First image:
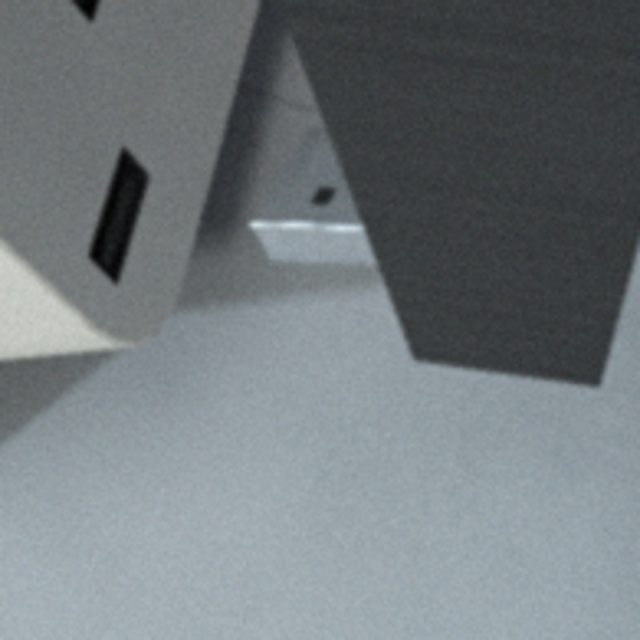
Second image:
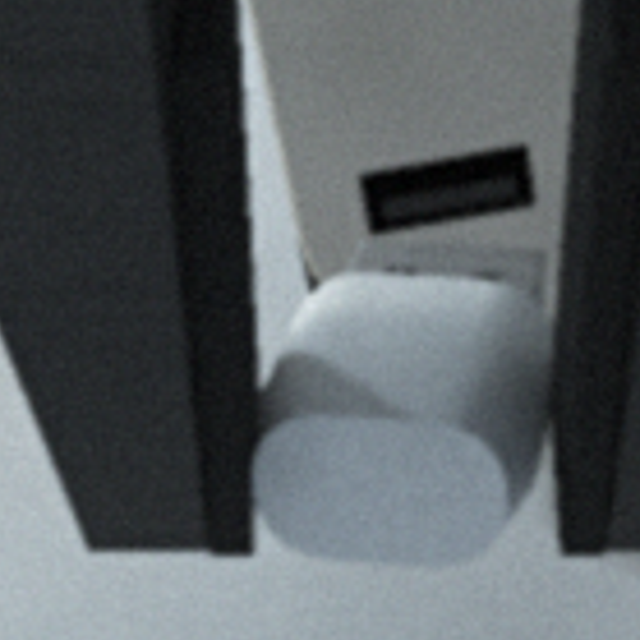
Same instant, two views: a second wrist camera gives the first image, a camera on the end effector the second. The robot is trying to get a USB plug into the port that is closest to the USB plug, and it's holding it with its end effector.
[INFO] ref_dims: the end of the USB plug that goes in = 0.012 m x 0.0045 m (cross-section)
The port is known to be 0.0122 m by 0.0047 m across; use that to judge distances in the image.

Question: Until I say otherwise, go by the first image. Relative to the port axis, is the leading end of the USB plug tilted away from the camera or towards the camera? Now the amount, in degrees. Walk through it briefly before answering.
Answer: Leading end at (289,192)
10 mm back along its center line: (391,194)
If it were straight, that would be at (396,178)
The difference has a component of 5.3 px towards the camera
At about 5.25 px/mm, that's 5.3 / 5.25 = 1.0 mm
Its rear end leans asin(1.0 / 10) = 6° that way, so its leading end points away from the camera
Final answer: 6 degrees away
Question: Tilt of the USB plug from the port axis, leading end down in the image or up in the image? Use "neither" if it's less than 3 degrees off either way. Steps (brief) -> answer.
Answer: Leading end at (289,192)
10 mm back along its center line: (391,194)
If it were straight, that would be at (396,178)
The difference has a component of 15.9 px down in the image
At about 12.31 px/mm, that's 15.9 / 12.31 = 1.3 mm
Its rear end leans asin(1.3 / 10) = 7° that way, so its leading end points up in the image
Final answer: up
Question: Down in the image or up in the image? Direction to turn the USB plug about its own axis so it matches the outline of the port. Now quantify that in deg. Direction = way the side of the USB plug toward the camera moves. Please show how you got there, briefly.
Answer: Across its leading end, its midline runs from (279,172) to (300,211)
Matched to the port, that would run from (277,176) to (301,208)
So it's rolled about 11° up in the image
Final answer: 11 degrees down
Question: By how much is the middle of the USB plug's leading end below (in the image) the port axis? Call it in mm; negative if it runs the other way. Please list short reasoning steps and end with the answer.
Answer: Leading end at (289,192), port at (120,215)
Gap along the axis ≈ 17.2 mm
Pushed straight in, it lands at (119,215)
Its miss has a component of 0.4 px down in the image
Scale that way ≈ 11.42 px/mm
Offset = 0.4 / 11.42 = 0.0 mm
Final answer: 0.0
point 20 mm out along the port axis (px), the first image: (319,188)
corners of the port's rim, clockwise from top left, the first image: (122,143), (150,175), (117,287), (86,257)
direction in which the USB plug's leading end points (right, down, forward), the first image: [-0.90, -0.07, 0.44]
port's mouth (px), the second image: (447,190)
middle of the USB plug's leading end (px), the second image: (453,275)
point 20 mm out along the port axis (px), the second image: (456,291)
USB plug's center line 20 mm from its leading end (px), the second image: (407,410)
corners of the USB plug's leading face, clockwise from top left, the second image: (361,237), (547,248), (544,313), (361,302)
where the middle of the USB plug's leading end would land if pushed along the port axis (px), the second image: (446,189)
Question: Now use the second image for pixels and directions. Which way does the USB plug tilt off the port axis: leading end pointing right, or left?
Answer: right
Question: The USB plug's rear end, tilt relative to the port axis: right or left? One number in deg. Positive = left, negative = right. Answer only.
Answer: +9
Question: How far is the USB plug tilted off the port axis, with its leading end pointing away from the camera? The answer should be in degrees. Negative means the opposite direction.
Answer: -1
